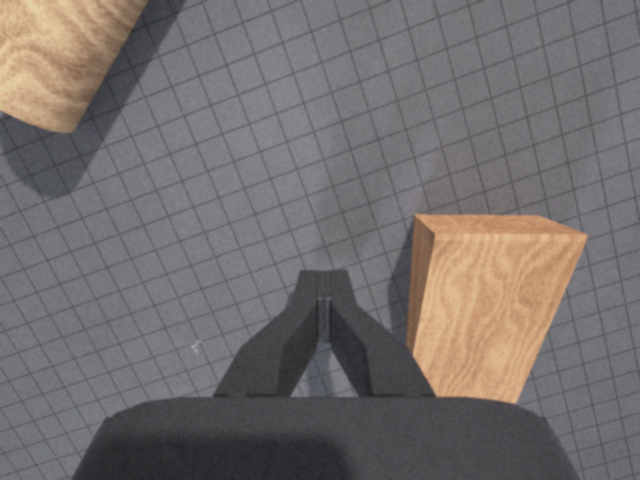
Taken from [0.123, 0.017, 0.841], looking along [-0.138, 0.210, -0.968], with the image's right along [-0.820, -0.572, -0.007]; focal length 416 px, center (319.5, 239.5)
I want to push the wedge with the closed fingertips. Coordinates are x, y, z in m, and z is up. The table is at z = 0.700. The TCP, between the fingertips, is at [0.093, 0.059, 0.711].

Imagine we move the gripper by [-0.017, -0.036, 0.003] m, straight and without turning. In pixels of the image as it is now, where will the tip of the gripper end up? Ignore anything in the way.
[433, 236]

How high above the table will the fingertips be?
0.014 m

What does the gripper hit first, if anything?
The wedge
